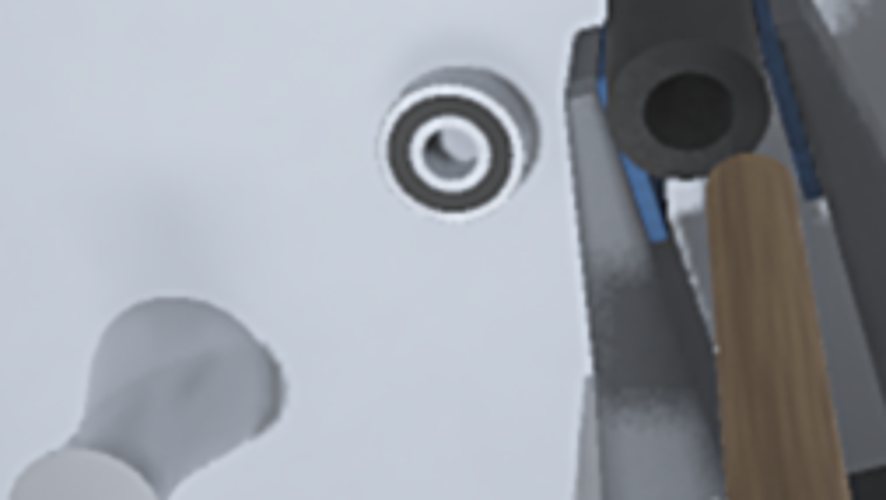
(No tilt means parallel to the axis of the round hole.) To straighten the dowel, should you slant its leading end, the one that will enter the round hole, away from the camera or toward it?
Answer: toward
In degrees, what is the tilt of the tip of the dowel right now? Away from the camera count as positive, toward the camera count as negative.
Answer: +2°
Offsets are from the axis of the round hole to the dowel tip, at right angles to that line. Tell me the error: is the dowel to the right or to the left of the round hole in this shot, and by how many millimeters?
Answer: To the right, 4.2 millimeters
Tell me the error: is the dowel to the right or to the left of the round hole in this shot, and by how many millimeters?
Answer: To the right, 4.2 millimeters
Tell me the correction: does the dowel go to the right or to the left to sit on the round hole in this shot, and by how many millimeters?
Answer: To the left, 4.2 millimeters
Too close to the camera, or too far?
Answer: Too far.
